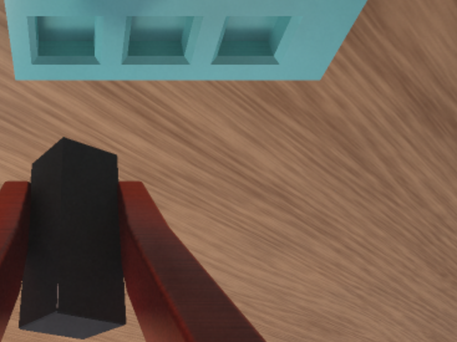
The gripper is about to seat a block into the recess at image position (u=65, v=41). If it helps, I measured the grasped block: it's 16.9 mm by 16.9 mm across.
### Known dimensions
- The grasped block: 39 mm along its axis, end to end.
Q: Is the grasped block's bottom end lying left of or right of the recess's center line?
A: Right
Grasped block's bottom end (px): [73, 158]
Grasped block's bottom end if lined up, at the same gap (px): [64, 131]
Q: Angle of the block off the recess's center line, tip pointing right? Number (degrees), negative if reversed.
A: 1
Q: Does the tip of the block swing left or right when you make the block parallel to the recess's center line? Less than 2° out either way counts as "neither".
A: neither
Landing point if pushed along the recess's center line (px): [73, 70]
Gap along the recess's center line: 30 mm
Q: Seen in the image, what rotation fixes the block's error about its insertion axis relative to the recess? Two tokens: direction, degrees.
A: anticlockwise 32
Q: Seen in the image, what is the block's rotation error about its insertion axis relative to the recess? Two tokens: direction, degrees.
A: clockwise 32
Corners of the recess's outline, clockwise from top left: [34, 21], [96, 21], [94, 60], [37, 60]
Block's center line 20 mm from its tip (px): [72, 234]
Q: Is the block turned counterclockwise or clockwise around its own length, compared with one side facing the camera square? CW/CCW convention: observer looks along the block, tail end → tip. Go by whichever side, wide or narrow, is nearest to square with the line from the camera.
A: Clockwise
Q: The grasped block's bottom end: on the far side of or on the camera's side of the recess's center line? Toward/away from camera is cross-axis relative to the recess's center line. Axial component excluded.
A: Far side
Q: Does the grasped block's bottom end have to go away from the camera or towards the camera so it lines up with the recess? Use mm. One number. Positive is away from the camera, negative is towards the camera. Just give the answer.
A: -14
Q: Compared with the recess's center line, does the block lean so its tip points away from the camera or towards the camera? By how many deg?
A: 0°
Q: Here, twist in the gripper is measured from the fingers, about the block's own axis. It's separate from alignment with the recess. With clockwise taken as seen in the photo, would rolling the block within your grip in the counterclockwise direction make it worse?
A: No
